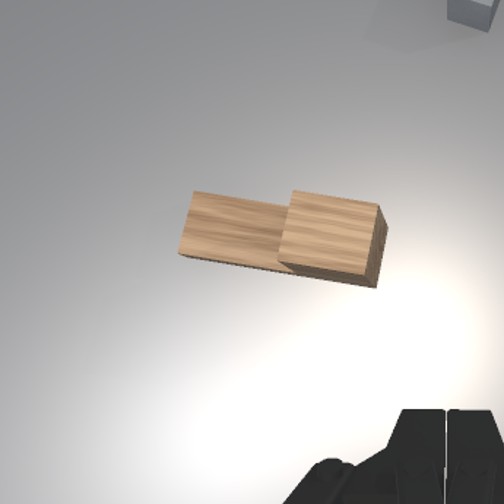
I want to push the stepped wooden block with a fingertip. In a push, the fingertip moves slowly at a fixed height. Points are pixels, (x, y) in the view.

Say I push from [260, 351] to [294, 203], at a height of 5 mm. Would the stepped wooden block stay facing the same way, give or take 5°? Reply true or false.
false

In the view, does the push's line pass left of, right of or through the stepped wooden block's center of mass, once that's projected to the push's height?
Left of it

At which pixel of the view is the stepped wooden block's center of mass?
[311, 240]

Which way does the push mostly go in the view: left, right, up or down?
up
